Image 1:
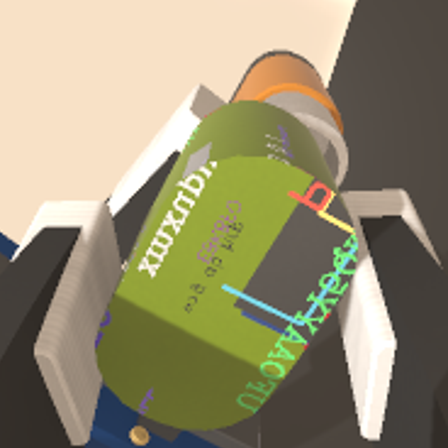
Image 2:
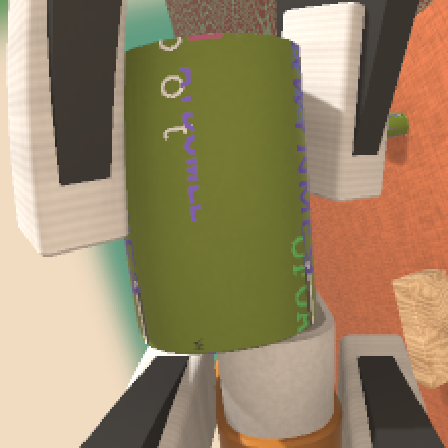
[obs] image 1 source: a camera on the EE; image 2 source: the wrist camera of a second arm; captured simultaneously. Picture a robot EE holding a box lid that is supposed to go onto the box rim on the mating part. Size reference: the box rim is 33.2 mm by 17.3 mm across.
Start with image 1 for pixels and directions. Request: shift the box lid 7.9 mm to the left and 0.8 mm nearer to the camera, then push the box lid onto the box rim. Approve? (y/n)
No. That move goes the wrong way. Tilt the box lid's tail end 5 degrees further from the camera, pivoting on its leading end. Move the box lid 7.9 mm to the right and 0.8 mm nearer to the camera. Then push it straight on.
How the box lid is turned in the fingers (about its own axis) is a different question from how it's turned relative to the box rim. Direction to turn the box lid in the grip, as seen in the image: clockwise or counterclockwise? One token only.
counterclockwise
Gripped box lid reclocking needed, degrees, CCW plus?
+32°
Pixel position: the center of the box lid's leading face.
(228, 209)
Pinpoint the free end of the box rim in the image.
(273, 200)
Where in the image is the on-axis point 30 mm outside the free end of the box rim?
(282, 297)
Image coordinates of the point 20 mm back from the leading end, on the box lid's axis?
(223, 259)
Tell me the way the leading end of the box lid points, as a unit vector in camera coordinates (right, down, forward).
[-0.06, -0.32, 0.95]
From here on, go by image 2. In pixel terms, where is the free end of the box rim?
(268, 300)
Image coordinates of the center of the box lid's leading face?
(228, 304)
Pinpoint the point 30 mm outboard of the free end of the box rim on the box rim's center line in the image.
(261, 109)
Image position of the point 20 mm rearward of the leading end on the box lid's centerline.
(214, 169)
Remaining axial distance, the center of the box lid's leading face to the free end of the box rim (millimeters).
1.6 mm
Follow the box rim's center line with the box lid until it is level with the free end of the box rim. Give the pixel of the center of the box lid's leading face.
(228, 314)
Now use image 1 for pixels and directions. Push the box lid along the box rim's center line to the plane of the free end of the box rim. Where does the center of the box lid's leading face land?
(228, 205)
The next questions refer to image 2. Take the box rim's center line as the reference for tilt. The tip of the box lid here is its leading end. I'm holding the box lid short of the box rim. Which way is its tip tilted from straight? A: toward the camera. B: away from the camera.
A
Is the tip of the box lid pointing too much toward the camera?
Yes
